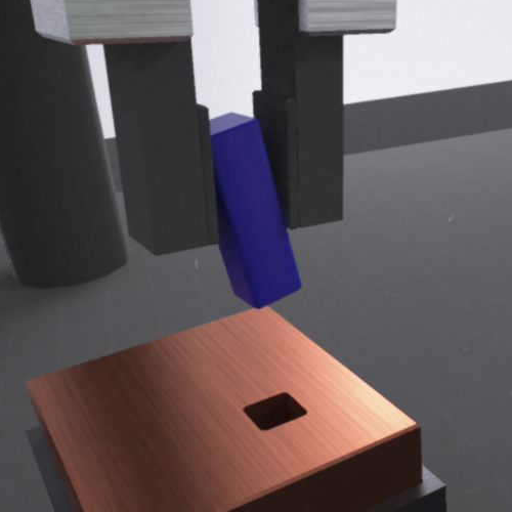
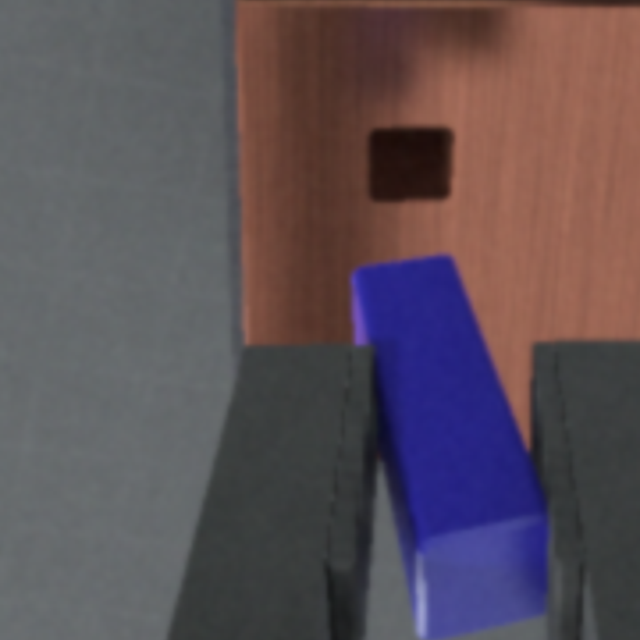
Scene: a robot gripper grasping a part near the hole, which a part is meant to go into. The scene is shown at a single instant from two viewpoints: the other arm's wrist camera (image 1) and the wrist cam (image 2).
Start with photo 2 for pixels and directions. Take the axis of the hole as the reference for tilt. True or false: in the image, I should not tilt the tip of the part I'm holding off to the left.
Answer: True
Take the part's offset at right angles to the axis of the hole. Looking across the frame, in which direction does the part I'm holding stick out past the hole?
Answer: To the left.
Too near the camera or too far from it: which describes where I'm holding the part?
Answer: Too near the camera.
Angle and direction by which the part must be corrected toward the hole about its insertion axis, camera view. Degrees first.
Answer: 3° clockwise
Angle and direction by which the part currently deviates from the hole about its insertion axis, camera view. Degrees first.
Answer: 3° counterclockwise
